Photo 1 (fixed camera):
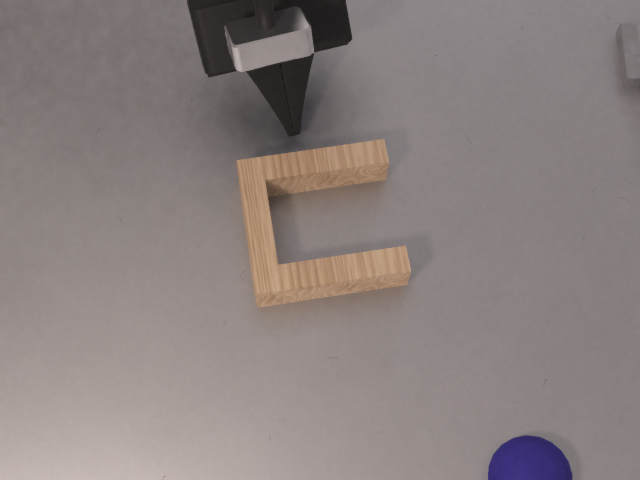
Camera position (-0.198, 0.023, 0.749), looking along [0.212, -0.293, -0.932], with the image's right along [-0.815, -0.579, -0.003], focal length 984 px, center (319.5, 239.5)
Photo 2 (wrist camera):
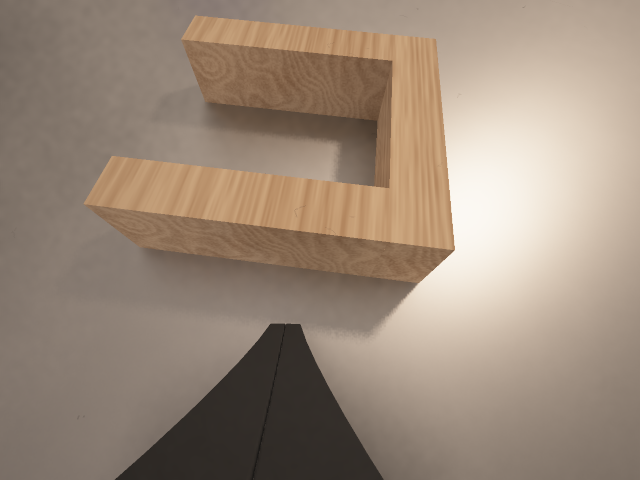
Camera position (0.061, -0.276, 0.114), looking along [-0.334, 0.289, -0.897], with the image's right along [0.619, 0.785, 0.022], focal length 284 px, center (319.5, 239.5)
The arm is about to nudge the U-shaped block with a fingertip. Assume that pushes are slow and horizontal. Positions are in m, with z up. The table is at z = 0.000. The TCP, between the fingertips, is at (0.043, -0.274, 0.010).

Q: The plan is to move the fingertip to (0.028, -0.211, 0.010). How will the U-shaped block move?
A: It slides, and turns counterclockwise by about 15° (seen from above).

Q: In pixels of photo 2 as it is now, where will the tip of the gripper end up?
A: (383, 208)

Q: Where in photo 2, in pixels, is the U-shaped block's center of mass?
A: (321, 139)

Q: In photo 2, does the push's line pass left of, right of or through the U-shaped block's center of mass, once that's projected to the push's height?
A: Right of it

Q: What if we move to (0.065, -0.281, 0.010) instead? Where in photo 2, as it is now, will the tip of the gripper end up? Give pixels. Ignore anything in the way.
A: (306, 400)

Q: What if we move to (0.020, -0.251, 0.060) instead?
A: (290, 163)

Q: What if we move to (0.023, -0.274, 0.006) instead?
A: (255, 289)

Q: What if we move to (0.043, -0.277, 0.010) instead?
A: (280, 335)
